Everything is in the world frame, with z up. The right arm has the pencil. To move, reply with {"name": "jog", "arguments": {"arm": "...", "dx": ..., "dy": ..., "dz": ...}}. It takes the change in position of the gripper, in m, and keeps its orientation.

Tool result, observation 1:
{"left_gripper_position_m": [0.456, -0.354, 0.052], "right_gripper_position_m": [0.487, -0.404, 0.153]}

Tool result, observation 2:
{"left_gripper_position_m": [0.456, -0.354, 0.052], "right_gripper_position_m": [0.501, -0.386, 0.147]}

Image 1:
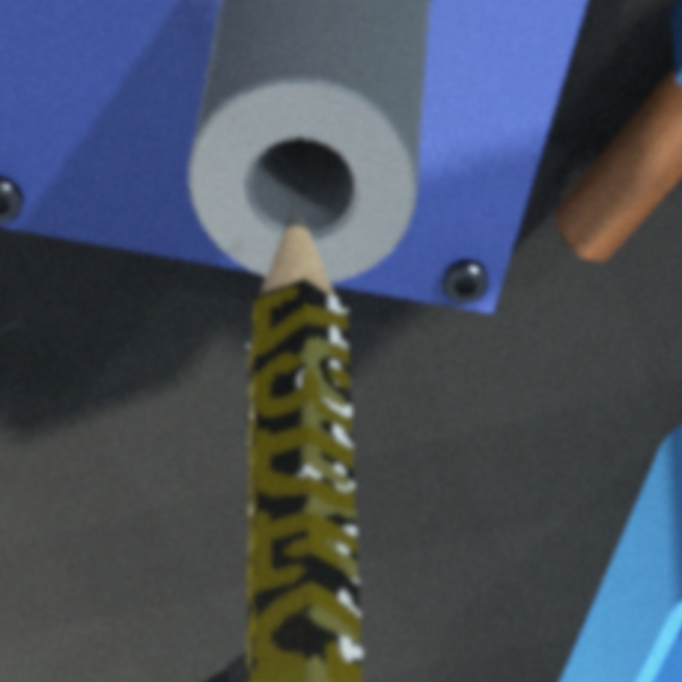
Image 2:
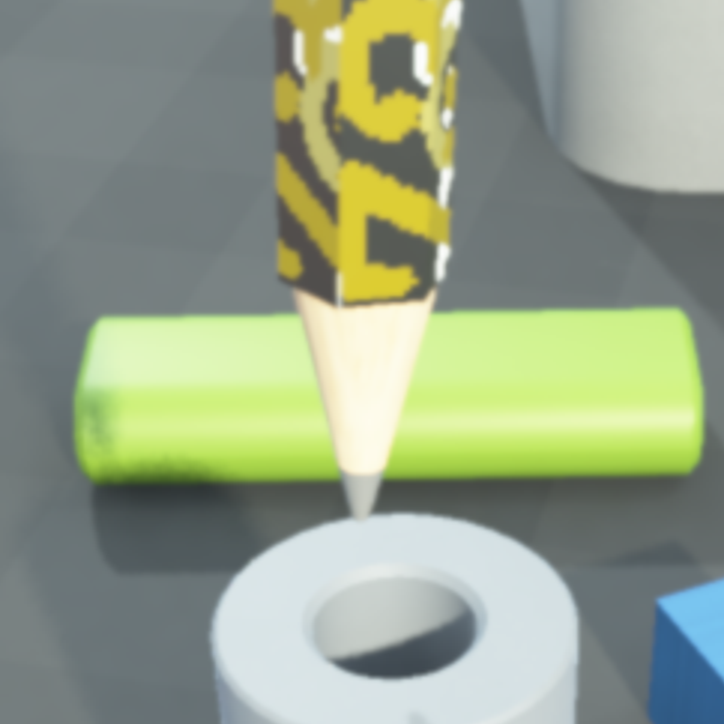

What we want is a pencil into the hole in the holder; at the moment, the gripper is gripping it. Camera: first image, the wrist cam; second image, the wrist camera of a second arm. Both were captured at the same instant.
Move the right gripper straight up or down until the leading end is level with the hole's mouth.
{"name": "jog", "arguments": {"arm": "right", "dx": 0.000, "dy": 0.000, "dz": -0.008}}
